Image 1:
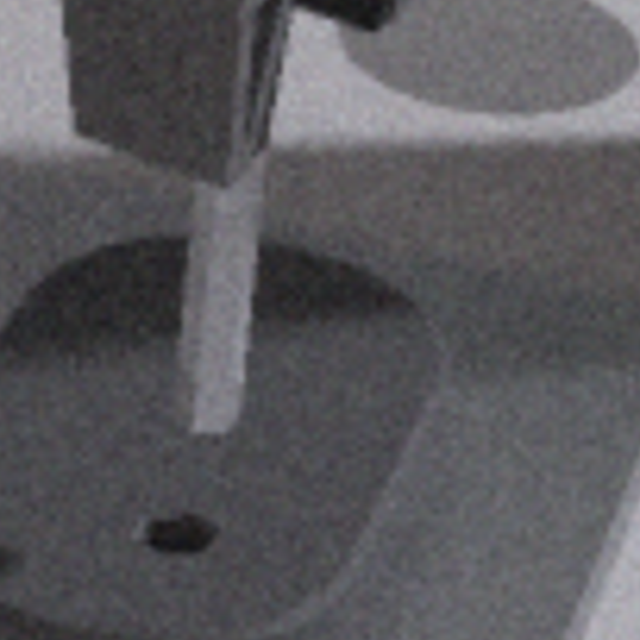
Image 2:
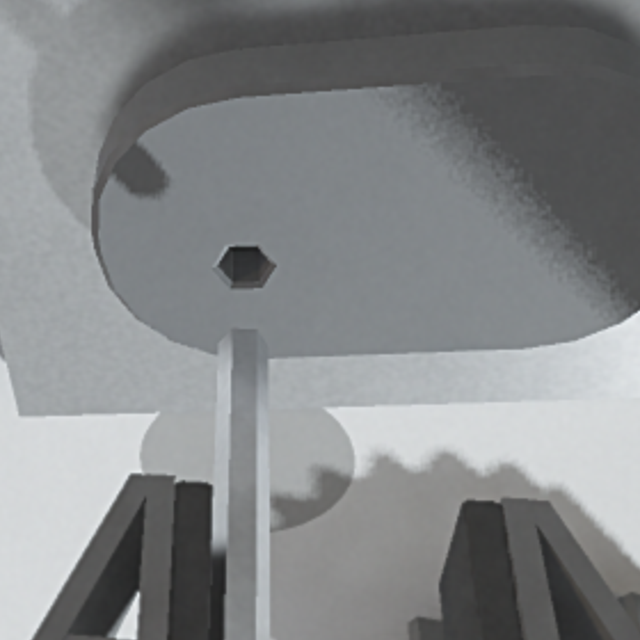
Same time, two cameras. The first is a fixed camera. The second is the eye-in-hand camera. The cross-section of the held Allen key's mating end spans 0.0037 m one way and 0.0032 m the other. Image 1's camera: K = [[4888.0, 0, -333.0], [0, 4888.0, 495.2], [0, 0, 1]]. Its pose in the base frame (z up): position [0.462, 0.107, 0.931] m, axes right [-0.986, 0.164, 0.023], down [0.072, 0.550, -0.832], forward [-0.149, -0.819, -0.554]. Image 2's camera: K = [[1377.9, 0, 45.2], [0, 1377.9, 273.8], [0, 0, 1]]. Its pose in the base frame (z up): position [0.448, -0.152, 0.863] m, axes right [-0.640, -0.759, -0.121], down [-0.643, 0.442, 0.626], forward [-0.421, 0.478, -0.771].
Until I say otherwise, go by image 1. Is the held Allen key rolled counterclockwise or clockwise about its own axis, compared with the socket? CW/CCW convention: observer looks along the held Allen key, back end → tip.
Clockwise
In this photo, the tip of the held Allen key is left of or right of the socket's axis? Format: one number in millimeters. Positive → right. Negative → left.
1
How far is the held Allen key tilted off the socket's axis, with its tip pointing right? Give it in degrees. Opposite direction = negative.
0.0
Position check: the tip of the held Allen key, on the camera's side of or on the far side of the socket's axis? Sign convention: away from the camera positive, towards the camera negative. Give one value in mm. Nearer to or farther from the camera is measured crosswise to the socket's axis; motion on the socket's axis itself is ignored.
0
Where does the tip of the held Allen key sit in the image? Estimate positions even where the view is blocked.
x=205, y=421
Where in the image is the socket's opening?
x=175, y=532
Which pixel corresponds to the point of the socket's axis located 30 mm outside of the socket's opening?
x=221, y=60
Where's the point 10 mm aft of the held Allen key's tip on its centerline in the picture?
x=221, y=265
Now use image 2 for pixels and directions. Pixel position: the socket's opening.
x=244, y=267
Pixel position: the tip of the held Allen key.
x=243, y=343
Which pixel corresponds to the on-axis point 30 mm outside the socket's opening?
x=239, y=570
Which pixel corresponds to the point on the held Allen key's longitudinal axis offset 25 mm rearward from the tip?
x=239, y=617
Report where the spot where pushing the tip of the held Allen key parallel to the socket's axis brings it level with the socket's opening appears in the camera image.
x=244, y=278
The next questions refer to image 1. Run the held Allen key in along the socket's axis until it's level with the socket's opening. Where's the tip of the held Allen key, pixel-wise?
x=194, y=536
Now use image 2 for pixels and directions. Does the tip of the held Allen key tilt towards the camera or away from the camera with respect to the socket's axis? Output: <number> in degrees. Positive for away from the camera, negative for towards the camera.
0.0
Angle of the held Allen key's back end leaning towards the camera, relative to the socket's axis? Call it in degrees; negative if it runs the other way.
0.0
